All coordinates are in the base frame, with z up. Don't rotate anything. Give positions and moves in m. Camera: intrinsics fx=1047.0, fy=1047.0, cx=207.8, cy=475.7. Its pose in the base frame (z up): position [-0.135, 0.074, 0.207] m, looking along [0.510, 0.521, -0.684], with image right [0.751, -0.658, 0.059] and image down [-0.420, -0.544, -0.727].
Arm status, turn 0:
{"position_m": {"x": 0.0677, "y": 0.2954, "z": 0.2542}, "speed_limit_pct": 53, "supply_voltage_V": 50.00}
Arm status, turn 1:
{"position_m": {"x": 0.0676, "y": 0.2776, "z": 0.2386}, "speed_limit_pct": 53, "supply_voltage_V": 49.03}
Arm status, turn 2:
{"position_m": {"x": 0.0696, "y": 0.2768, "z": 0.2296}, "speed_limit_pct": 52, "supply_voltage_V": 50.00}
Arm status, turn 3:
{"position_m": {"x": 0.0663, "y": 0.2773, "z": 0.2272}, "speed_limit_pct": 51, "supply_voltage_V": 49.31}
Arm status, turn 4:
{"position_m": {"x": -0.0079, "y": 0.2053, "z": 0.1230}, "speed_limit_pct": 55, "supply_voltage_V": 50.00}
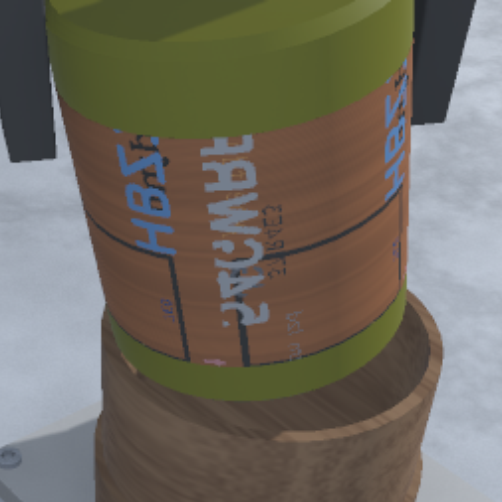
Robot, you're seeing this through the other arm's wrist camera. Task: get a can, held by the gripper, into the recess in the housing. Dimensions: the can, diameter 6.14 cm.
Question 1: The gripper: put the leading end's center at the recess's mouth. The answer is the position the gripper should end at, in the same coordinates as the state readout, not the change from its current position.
{"x": -0.0025, "y": 0.2052, "z": 0.1156}

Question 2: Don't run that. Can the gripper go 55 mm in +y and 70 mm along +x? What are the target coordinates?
{"x": 0.0621, "y": 0.2603, "z": 0.1230}

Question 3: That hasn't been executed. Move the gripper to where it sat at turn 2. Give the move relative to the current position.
{"x": 0.0775, "y": 0.0715, "z": 0.1066}
